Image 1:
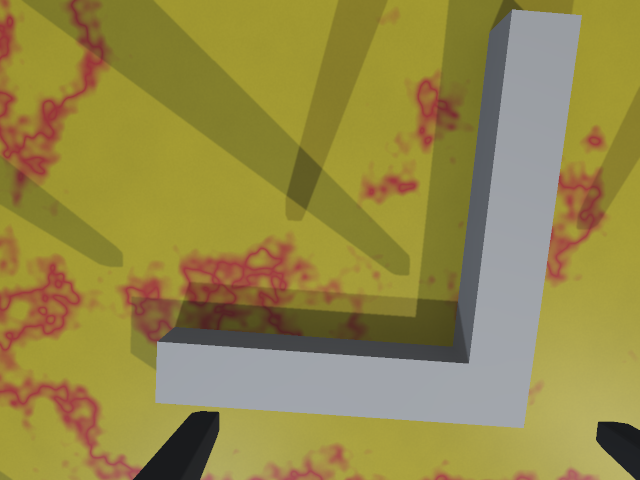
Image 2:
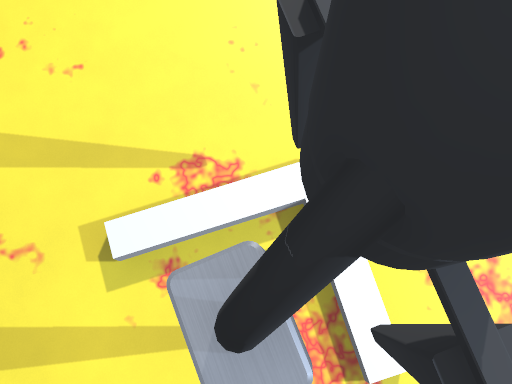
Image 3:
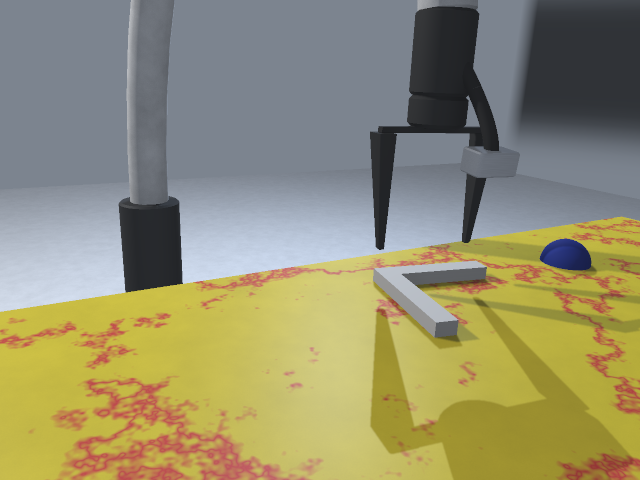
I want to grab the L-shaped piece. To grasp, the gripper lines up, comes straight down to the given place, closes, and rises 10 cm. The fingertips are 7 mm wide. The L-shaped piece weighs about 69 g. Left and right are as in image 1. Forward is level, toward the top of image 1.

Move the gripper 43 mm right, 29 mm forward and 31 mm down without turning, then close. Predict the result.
It's held firmly, and lifts cleanly.
